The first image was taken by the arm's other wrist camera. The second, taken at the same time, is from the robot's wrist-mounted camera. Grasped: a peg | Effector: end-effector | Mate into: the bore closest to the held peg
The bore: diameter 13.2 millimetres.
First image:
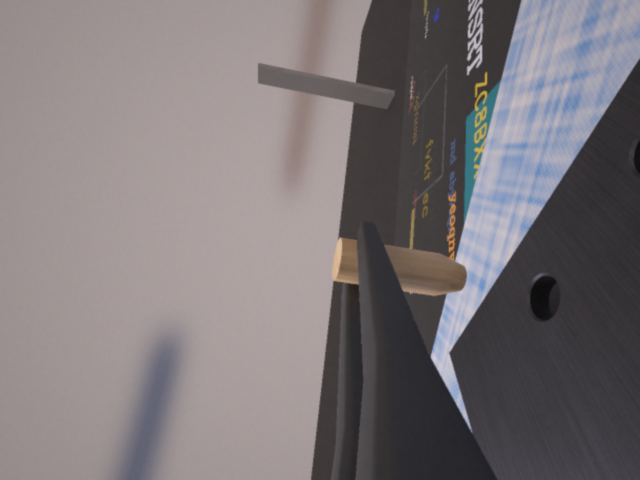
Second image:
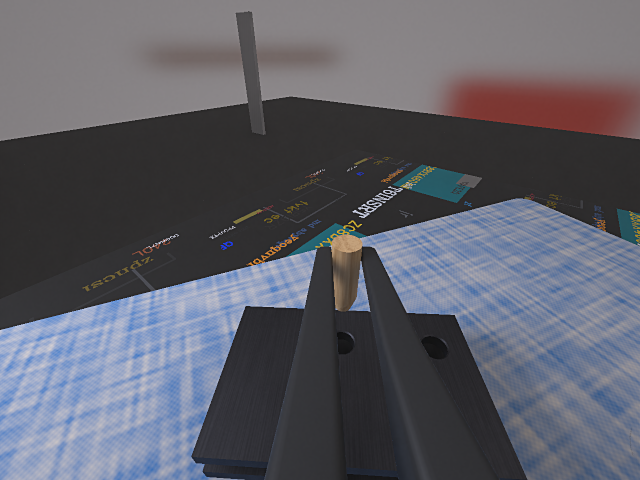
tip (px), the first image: (460, 278)
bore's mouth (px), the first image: (542, 297)
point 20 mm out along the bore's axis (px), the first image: (478, 287)
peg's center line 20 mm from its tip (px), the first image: (395, 268)
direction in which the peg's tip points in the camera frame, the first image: [0.98, 0.16, 0.11]
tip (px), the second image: (342, 305)
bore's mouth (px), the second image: (341, 341)
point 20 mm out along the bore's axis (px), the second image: (343, 317)
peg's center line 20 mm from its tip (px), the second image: (344, 274)
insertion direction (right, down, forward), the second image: [0.00, 0.82, 0.57]
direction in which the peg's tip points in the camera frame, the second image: [0.00, 0.82, 0.57]
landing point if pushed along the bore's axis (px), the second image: (340, 336)
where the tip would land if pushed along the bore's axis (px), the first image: (536, 289)
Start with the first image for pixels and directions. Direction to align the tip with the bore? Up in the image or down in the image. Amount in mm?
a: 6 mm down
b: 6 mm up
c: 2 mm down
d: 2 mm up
c
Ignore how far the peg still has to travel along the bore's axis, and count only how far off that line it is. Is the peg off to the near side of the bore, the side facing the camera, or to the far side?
far
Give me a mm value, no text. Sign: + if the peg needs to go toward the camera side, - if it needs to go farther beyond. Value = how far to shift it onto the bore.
3
